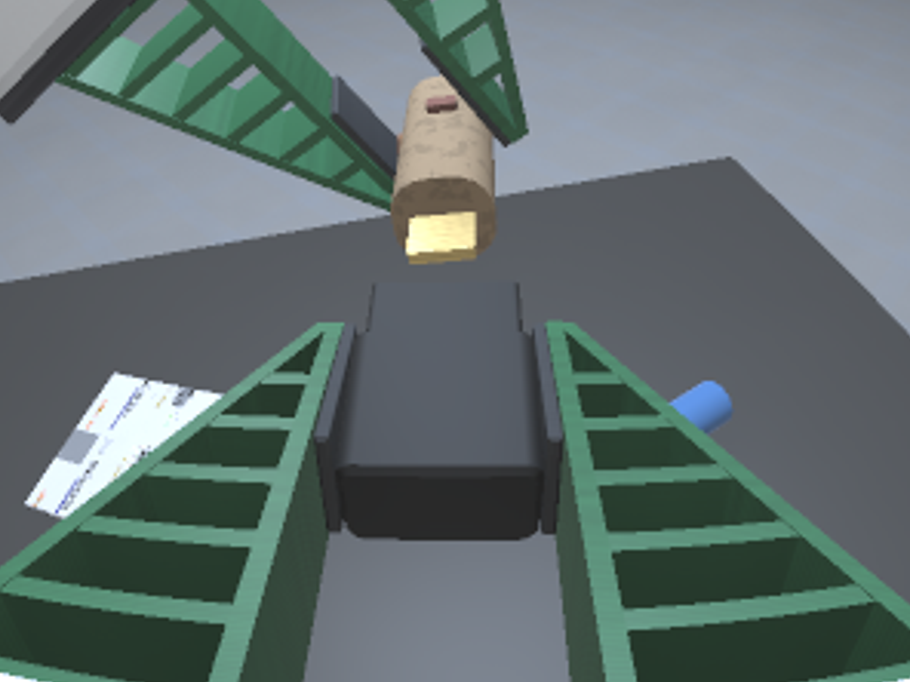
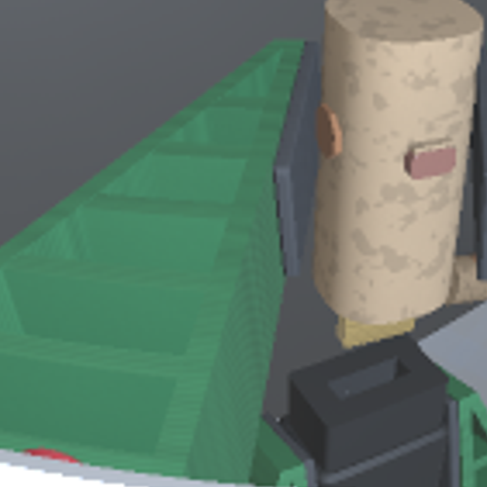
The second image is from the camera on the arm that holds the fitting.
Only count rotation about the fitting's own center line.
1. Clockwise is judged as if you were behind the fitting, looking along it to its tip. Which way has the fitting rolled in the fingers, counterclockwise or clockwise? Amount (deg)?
29° counterclockwise
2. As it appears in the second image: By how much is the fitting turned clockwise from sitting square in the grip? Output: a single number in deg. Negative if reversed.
-29
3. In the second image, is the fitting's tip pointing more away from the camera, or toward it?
Away
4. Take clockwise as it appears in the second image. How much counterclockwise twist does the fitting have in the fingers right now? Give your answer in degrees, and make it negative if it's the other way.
29
